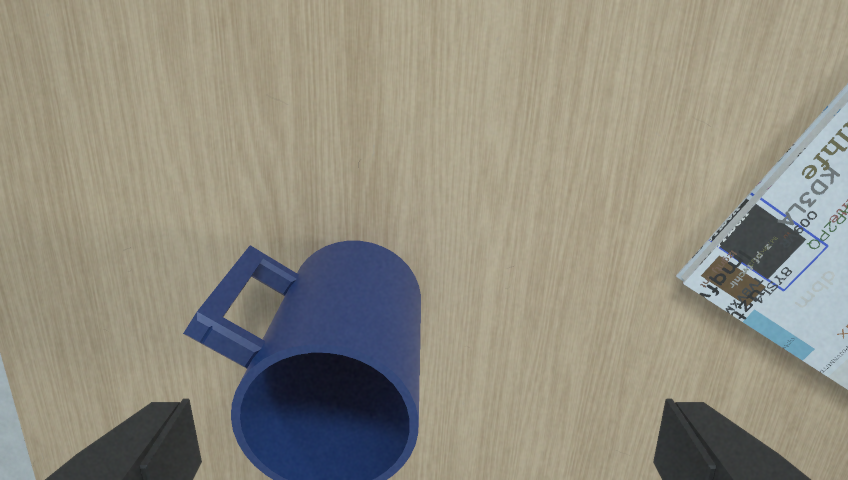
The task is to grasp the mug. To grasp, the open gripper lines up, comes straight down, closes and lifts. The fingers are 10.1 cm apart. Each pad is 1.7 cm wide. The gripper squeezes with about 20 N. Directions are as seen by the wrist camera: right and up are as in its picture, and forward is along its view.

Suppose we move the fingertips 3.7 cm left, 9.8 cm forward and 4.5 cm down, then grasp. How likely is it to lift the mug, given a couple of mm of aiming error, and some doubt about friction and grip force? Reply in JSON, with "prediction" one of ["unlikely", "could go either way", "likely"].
{"prediction": "could go either way"}

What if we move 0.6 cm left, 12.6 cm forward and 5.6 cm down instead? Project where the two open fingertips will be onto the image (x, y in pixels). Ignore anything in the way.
[299, 457] and [523, 457]

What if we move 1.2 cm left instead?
[139, 430] and [601, 430]

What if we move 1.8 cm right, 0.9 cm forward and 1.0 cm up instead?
[291, 375] and [720, 375]

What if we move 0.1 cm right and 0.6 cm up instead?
[198, 401] and [660, 402]

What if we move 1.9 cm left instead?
[111, 430] and [572, 430]

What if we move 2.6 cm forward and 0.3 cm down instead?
[237, 408] and [616, 409]
